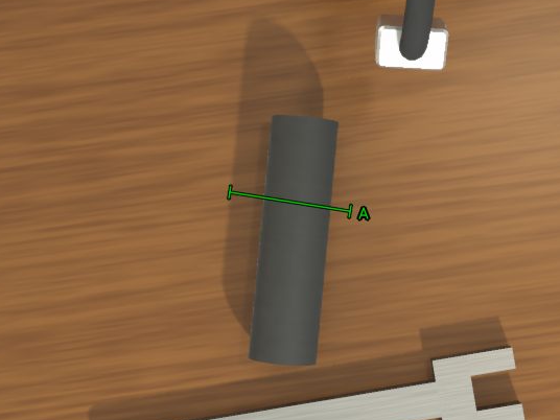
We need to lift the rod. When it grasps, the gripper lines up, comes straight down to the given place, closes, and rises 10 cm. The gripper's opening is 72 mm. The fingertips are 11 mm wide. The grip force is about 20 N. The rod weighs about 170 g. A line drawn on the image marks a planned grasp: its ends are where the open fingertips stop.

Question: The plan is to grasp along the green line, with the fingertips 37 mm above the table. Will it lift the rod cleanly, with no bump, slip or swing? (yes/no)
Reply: no
